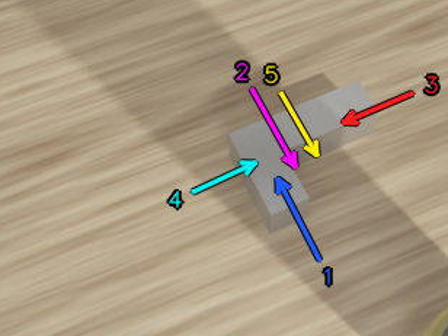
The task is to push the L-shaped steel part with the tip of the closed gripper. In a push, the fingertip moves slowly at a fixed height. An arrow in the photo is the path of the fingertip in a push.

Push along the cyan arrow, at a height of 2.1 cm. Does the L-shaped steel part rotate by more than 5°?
No.

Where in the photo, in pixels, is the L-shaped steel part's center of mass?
[295, 149]

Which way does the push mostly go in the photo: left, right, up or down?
right

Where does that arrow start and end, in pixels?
From [193, 191] to [254, 163]
